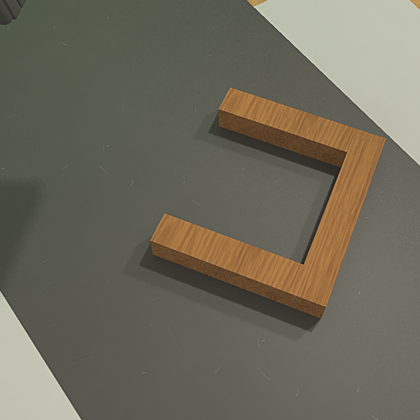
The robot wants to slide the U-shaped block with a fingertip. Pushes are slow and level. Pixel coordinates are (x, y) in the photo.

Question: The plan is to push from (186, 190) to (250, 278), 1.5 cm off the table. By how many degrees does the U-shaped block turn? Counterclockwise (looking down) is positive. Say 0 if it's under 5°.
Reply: 27
